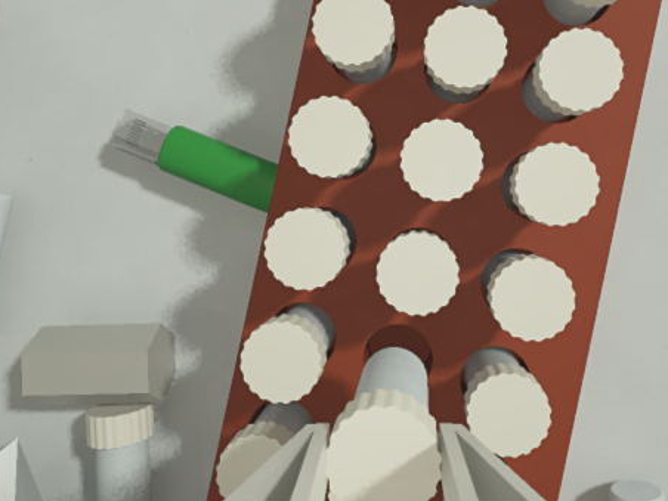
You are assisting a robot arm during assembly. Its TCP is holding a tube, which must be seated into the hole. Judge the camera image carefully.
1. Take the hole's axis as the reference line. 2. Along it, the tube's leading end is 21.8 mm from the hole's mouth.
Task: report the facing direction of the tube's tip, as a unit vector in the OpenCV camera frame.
[0.06, 0.01, 1.00]

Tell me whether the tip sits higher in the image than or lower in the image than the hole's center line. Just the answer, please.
Higher

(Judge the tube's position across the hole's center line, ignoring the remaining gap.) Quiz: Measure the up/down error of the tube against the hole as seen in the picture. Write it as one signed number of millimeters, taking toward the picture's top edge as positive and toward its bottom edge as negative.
+1.2 mm

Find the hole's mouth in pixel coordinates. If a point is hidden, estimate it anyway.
x=397, y=359

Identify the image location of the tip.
x=394, y=378

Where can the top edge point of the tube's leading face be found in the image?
x=394, y=349

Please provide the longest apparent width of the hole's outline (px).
71 px

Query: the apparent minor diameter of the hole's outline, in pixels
69 px

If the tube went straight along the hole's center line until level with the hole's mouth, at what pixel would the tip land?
x=398, y=354

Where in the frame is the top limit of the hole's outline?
x=397, y=324

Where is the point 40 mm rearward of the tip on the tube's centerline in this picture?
x=384, y=453
